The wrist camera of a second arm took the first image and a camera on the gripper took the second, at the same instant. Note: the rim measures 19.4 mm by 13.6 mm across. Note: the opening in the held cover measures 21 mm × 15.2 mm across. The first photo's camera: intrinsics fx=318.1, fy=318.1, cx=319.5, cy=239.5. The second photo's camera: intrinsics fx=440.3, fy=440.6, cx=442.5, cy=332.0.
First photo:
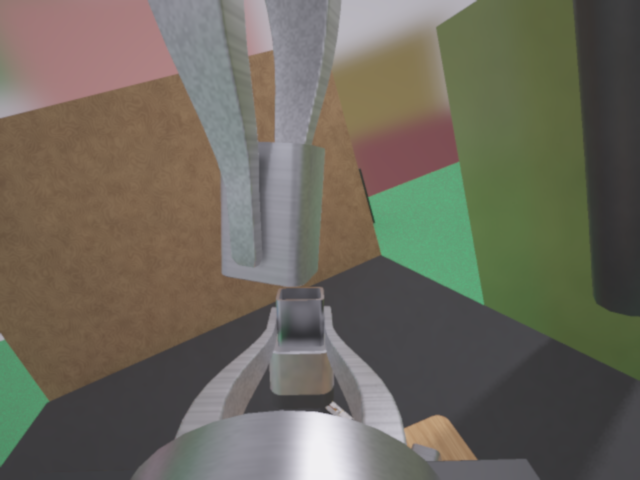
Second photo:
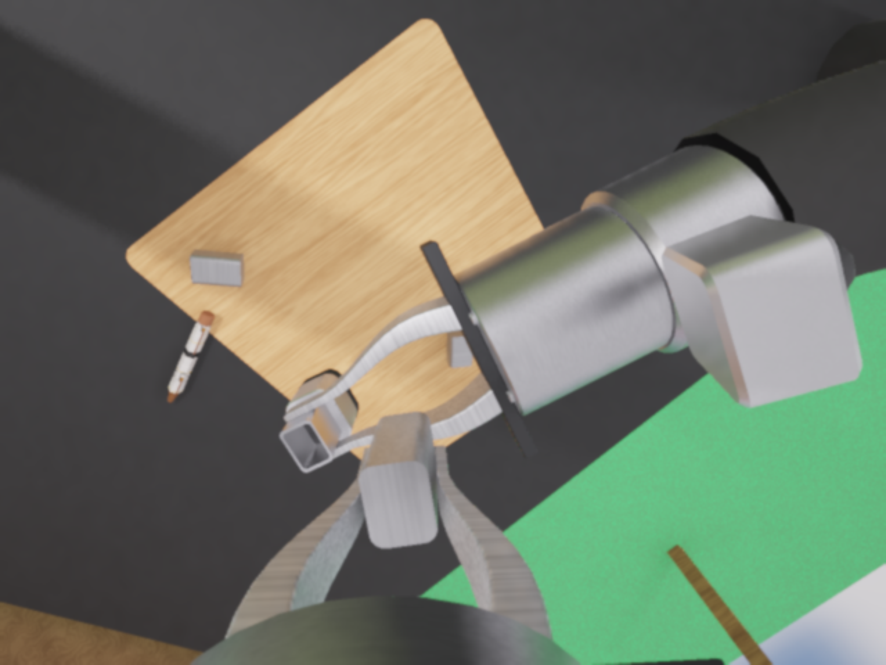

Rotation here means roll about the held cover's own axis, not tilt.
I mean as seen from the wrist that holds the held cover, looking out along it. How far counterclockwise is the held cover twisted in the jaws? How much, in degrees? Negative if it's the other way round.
+8

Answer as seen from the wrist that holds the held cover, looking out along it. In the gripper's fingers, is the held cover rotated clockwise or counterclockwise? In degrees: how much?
8° counterclockwise

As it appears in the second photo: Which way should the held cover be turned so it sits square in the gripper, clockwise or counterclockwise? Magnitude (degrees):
8° clockwise

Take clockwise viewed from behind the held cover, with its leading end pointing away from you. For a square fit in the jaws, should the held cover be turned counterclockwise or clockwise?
Clockwise
